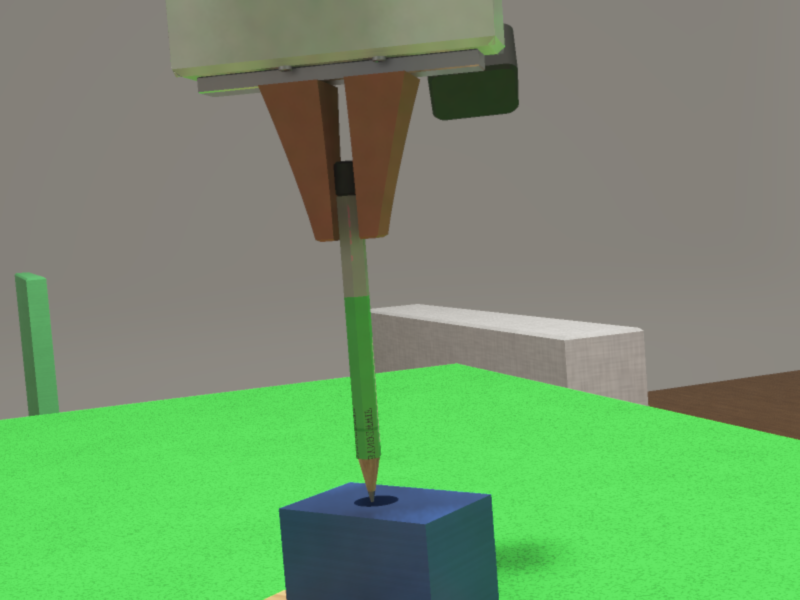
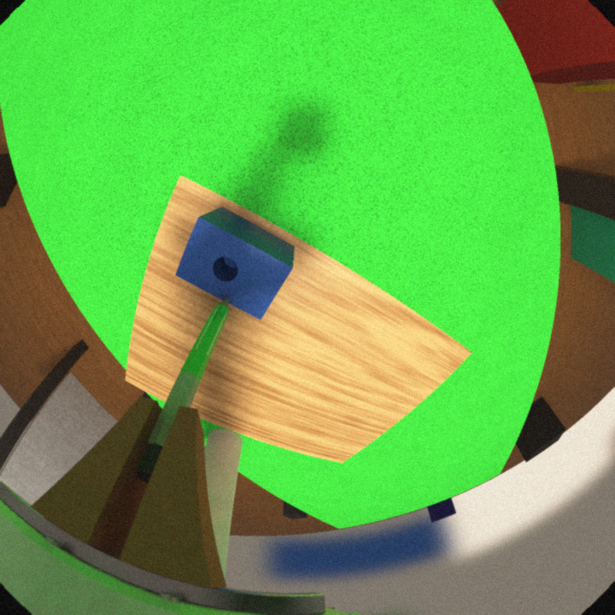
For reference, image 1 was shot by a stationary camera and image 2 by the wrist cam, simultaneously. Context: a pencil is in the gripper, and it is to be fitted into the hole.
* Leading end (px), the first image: (372, 501)
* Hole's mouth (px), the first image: (376, 500)
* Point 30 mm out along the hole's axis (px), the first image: (370, 424)
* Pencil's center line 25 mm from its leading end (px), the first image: (367, 434)
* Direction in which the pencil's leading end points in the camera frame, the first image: [0.07, 0.99, 0.07]
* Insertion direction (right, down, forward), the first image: [0.08, 0.99, 0.07]
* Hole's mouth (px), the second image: (225, 269)
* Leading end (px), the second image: (228, 298)
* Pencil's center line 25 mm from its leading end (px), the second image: (218, 317)
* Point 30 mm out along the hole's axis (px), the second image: (211, 288)
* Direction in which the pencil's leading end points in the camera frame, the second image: [-0.03, -0.47, 0.88]
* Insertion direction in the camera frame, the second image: [-0.03, -0.47, 0.88]
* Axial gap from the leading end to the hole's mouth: 4.4 mm
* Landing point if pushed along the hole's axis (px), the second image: (229, 295)
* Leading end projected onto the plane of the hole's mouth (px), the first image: (373, 513)
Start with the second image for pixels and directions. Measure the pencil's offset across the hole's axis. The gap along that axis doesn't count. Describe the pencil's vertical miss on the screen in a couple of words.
Too far down
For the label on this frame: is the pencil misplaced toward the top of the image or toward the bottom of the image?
Bottom
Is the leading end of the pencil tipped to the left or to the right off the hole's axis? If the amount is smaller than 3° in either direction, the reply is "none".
none
